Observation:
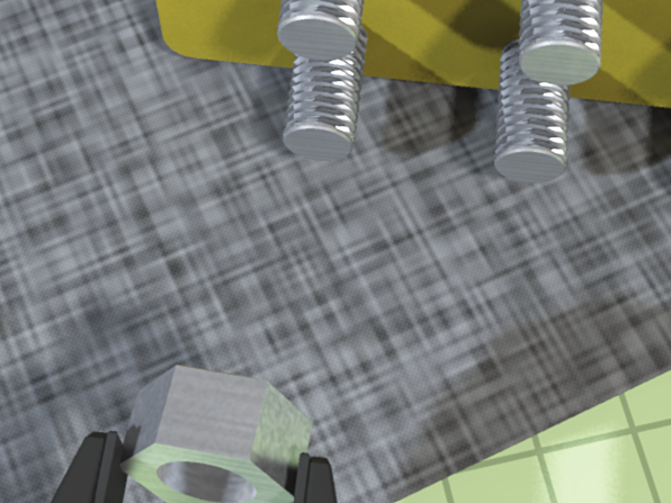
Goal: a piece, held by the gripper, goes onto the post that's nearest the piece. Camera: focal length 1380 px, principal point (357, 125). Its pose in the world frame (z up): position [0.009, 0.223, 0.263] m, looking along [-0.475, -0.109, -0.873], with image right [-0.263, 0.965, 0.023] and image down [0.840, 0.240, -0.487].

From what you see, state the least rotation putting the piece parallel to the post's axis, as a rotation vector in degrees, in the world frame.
[-1, 6, 4]

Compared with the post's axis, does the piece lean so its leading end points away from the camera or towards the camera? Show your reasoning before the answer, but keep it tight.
Leading end at (225, 405)
10 mm back along its center line: (211, 461)
If it were straight, that would be at (215, 464)
The difference has a component of 1.7 px towards the camera
At about 1.62 px/mm, that's 1.7 / 1.62 = 1.0 mm
Its rear end leans asin(1.0 / 10) = 6° that way, so its leading end points away from the camera
Answer: Away

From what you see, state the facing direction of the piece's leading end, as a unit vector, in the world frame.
[-0.99, -0.09, -0.11]

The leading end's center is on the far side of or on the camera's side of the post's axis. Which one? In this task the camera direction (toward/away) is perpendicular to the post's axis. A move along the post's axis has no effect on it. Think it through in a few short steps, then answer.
Leading end at (225, 405), post at (317, 40)
Gap along the axis ≈ 71.9 mm
Pushed straight on, it lands at (283, 41)
Its miss has a component of 7.1 px away from the camera
Scale that way ≈ 2.8 px/mm
Offset = 7.1 / 2.8 = 2.5 mm
Answer: Far side

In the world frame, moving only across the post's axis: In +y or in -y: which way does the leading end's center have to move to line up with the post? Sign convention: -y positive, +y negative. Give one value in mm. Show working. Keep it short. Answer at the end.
Move right ≈ 6.3 mm, along [-0.16, 0.98, -0.09]
Move away from the camera ≈ -2.5 mm, along [0.01, -0.09, -1.00]
y: 6.3 × 0.98 + -2.5 × -0.09 = 6.4 mm
Answer: -6.4

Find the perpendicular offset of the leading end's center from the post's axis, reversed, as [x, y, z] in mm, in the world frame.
[-1.0, 6.4, 1.9]

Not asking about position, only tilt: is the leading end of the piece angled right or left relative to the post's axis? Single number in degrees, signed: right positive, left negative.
+4

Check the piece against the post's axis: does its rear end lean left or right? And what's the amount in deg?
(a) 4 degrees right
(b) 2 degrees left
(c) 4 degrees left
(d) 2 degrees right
c
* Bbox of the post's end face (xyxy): [279, 18, 354, 60]
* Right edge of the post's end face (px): (354, 45)
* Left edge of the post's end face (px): (279, 34)
